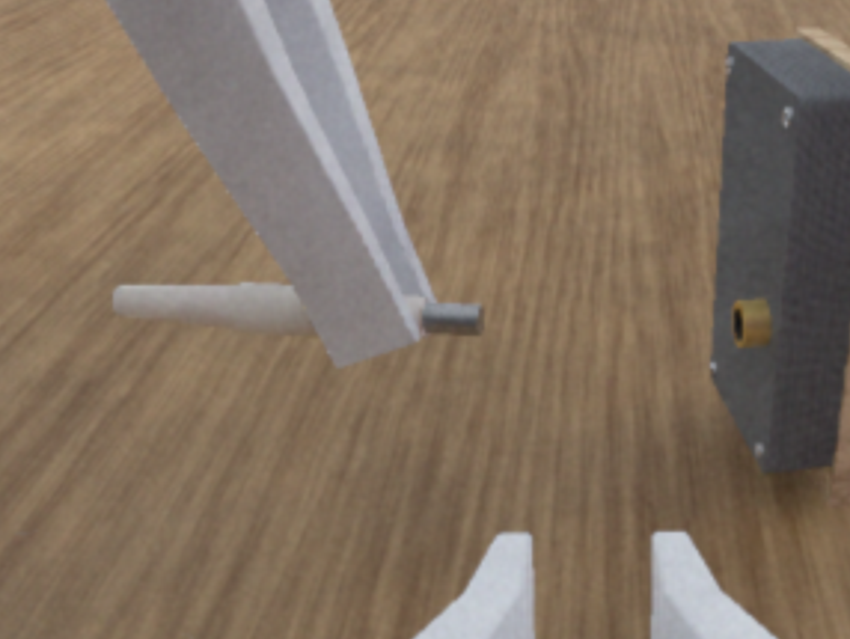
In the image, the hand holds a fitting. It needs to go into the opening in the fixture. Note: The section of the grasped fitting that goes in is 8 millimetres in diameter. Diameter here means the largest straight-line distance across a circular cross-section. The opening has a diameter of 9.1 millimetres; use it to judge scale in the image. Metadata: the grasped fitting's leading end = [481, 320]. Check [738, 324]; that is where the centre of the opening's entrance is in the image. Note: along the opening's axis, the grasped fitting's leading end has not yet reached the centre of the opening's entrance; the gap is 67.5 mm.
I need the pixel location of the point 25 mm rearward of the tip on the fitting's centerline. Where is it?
[386, 315]
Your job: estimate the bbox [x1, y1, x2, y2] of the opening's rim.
[733, 307, 743, 341]
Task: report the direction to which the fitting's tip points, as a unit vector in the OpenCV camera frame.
[0.99, 0.08, -0.14]
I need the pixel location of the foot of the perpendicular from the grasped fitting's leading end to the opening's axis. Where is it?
[483, 347]
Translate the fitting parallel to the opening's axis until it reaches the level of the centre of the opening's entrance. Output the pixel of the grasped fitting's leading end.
[738, 298]
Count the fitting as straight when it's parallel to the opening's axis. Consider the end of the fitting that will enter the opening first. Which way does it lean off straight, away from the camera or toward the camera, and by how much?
Toward the camera, 17°
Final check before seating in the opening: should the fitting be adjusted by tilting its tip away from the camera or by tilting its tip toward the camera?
It should be adjusted by tilting its tip 17° away from the camera.
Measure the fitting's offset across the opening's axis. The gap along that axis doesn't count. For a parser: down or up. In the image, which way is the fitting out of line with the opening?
up
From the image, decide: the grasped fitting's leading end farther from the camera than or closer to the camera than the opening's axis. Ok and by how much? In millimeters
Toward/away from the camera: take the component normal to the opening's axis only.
Unclear from this view: probably between 9 mm closer and 3 mm farther. I'd look again from closer, or from another side.
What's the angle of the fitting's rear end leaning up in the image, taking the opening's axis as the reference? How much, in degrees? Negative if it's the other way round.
8
